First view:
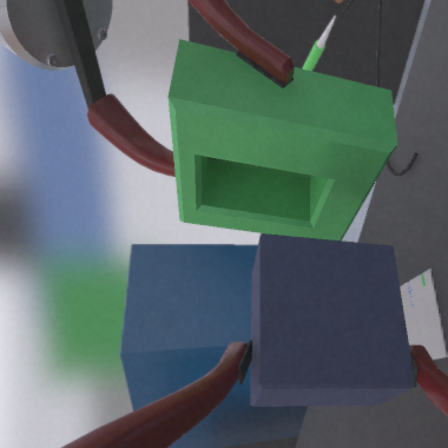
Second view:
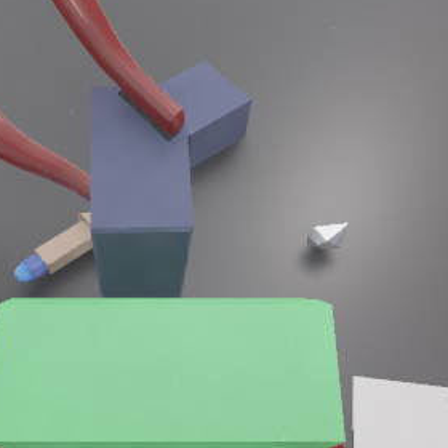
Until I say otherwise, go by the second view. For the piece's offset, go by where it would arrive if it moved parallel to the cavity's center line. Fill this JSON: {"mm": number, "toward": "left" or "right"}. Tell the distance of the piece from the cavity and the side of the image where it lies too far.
{"mm": 9.1, "toward": "left"}

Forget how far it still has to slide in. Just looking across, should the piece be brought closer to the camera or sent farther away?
closer

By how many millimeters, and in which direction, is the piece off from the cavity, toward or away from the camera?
20.9 mm away from the camera

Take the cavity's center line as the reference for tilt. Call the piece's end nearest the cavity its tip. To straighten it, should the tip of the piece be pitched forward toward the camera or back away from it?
The tip should be pitched back away from the camera.

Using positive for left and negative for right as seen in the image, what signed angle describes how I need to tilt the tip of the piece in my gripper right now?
1.8°

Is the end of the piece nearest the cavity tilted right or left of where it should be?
right

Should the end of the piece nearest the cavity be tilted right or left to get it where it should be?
left
